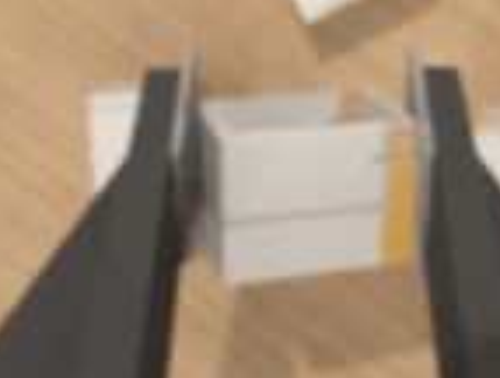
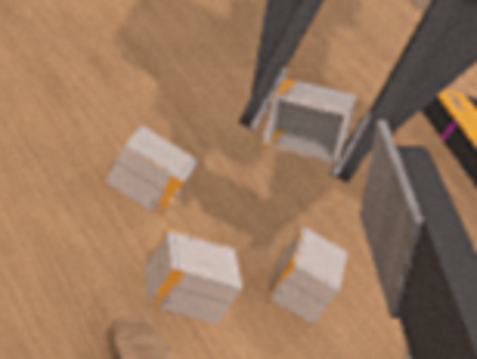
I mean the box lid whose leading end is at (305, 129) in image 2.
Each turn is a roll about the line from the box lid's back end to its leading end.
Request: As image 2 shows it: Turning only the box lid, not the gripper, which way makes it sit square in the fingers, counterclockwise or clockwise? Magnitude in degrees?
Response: Clockwise, 16°
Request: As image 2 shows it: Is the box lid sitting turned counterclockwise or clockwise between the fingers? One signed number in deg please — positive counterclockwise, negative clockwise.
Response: 16
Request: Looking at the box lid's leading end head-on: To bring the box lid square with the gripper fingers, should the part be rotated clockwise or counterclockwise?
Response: Clockwise
